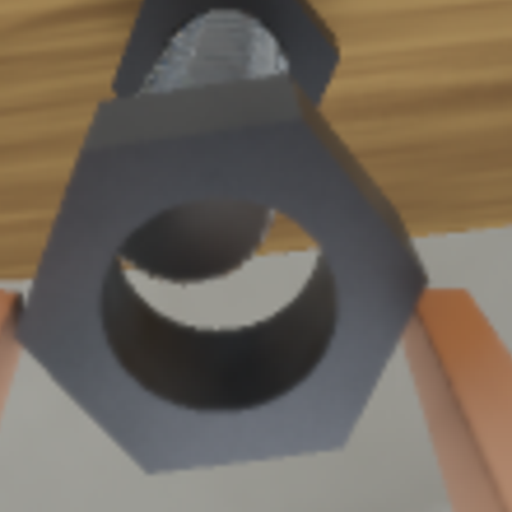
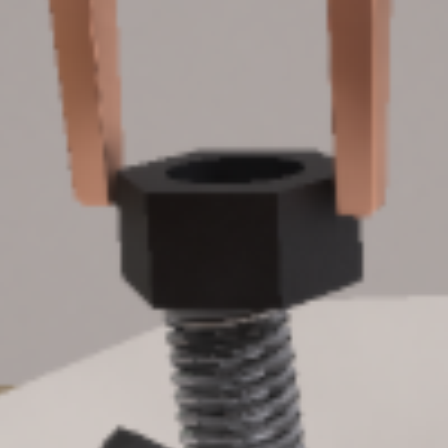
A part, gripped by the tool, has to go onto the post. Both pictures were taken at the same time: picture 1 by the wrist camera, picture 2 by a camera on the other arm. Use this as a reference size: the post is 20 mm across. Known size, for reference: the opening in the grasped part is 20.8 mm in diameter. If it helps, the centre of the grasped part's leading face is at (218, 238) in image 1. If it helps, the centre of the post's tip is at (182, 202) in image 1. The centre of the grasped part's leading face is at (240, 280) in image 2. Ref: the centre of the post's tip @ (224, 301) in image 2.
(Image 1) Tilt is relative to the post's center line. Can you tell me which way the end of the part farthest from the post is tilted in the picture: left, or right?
Right
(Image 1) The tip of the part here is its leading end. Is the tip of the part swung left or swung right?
It's swung left.
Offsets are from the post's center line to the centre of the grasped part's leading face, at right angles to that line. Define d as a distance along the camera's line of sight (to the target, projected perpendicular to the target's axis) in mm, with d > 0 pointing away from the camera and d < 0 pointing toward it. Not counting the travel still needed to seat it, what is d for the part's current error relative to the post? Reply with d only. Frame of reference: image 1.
1.2
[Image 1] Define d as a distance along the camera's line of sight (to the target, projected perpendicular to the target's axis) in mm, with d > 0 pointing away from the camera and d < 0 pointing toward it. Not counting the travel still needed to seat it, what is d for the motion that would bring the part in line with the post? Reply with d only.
-1.2
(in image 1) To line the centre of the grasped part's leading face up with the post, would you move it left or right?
Left
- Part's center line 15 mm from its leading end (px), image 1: (219, 300)
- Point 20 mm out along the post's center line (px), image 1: (157, 281)
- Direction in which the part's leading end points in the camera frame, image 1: [0.00, -0.32, 0.95]
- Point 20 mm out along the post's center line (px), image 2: (207, 173)
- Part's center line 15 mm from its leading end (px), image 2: (235, 182)
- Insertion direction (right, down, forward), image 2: [0.12, 0.97, 0.20]
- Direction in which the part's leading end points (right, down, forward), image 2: [0.04, 0.97, 0.23]
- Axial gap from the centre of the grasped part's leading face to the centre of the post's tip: 3.9 mm
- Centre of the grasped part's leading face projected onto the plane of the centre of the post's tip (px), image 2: (243, 305)
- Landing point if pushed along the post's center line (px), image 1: (221, 224)
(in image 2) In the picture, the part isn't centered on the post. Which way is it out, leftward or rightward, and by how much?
Rightward, 2.8 mm
